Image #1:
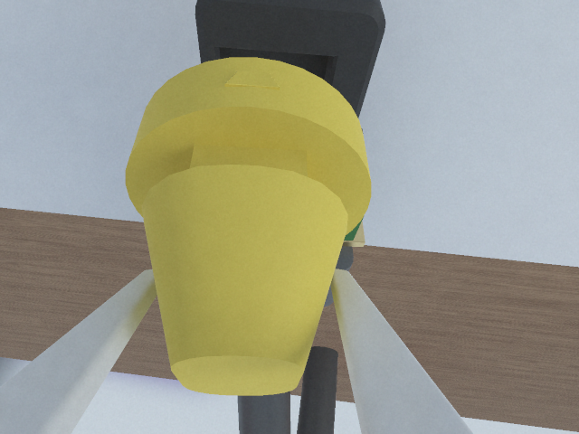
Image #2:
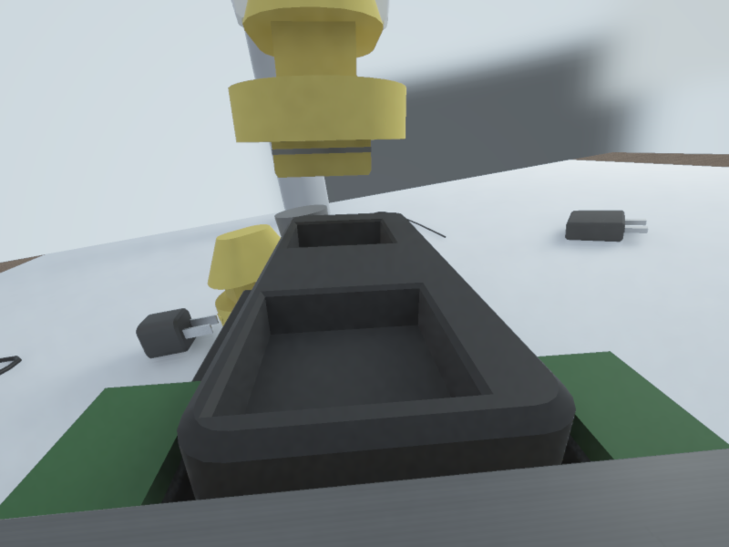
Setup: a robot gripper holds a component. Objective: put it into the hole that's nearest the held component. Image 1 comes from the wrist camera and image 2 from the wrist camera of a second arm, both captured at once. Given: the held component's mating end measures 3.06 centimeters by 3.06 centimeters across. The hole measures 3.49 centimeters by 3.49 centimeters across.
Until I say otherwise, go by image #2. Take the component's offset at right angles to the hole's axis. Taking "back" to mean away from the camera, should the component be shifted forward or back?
forward

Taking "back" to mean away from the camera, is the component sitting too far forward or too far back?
too far back

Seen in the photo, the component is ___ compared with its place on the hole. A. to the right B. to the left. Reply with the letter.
B

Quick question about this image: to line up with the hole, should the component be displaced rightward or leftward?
It should be displaced rightward.

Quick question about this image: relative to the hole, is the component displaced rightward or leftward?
It's displaced leftward.
